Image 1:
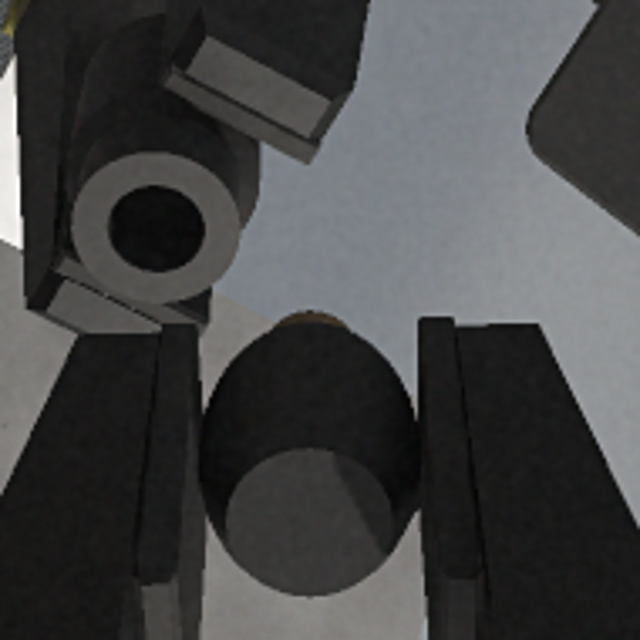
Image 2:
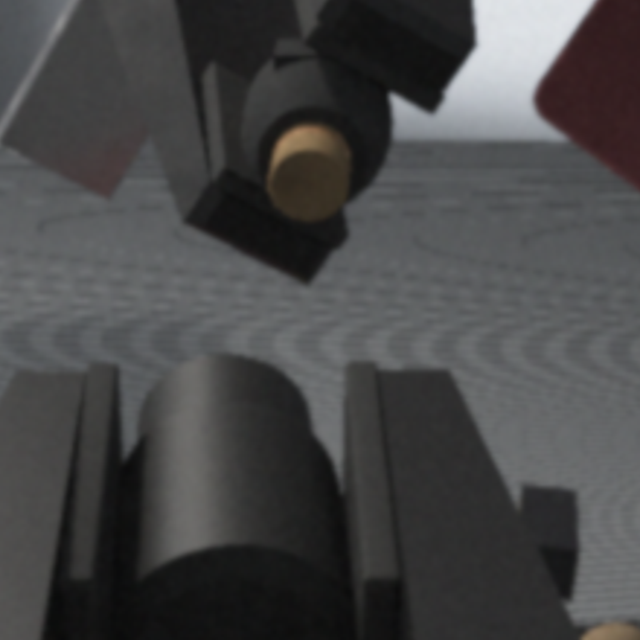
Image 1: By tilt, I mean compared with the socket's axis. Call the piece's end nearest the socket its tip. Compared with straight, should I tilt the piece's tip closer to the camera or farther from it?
Closer to the camera.

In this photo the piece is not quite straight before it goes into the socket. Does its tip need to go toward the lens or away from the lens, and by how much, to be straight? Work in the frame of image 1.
Toward the lens, 8°

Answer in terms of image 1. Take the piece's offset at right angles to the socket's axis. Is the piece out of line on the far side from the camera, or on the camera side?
On the camera side, 3.1 mm.

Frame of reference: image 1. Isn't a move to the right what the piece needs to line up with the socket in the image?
No
